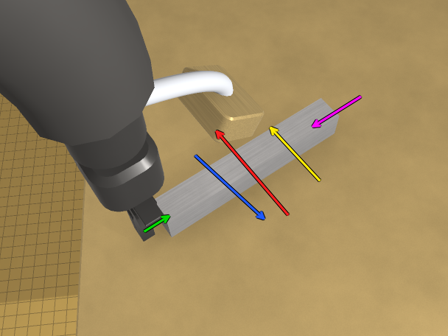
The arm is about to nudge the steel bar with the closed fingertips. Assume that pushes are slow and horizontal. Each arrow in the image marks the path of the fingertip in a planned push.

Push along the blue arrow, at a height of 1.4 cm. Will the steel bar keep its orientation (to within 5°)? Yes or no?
No
